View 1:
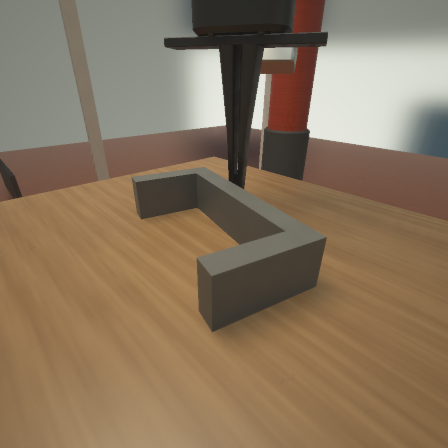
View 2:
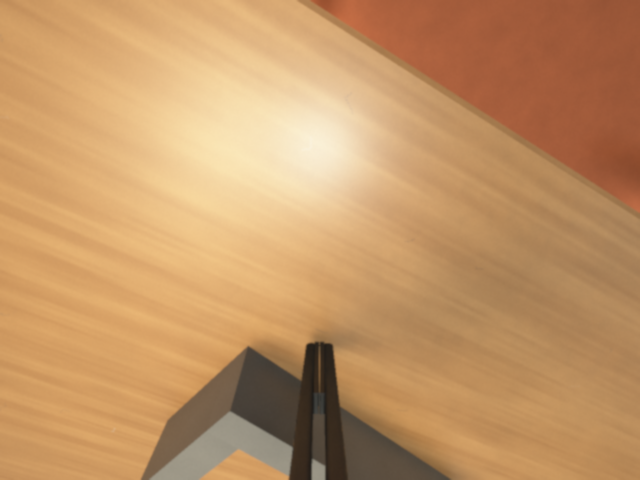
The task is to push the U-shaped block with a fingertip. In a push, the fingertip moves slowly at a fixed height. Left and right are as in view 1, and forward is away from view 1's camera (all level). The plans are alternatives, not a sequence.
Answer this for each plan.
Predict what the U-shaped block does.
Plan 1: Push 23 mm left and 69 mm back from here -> It slides, and turns counterclockwise by about 20° (seen from above).
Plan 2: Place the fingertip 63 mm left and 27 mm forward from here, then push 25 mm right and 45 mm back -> It slides along with almost no turn.
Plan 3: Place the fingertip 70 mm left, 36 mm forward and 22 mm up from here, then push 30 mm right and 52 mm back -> It slides along with almost no turn.
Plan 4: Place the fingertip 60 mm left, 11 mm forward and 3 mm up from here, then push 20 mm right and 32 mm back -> It slides along with almost no turn.
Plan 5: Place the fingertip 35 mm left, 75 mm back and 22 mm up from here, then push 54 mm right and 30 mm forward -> It slides along with almost no turn.
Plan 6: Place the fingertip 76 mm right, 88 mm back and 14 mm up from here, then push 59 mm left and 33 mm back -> It slides, and turns clockwise by about 15° (seen from above).
